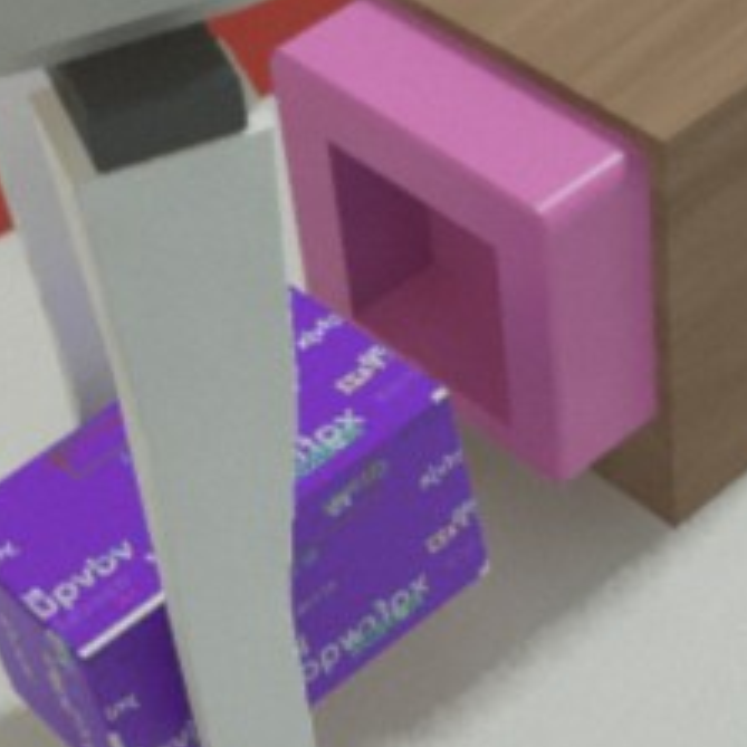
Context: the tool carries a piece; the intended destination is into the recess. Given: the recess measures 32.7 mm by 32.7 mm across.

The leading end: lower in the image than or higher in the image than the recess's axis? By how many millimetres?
lower, 13 mm
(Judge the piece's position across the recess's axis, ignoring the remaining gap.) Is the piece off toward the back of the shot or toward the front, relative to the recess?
Toward the front
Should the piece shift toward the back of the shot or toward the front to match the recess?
Toward the back
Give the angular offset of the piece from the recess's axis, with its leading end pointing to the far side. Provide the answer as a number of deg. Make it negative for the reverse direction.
-4
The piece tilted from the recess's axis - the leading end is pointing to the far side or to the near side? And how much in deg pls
near side, 4°
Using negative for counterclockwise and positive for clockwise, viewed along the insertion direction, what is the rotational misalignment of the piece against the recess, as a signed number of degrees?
-4°
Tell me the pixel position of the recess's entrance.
(419, 285)
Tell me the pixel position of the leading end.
(392, 423)
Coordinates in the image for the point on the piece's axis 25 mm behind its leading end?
(238, 535)
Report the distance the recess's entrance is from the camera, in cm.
33.4 cm
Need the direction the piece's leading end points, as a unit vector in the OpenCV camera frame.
[0.76, -0.54, 0.37]
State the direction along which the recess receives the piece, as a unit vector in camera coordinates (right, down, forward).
[0.74, -0.51, 0.43]
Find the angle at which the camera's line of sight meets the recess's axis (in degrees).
63°
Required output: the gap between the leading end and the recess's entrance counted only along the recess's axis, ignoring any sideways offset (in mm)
19 mm
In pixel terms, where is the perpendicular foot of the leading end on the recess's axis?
(310, 359)
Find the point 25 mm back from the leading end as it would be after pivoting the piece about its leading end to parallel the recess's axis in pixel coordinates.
(240, 530)
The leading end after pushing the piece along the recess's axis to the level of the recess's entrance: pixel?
(502, 345)
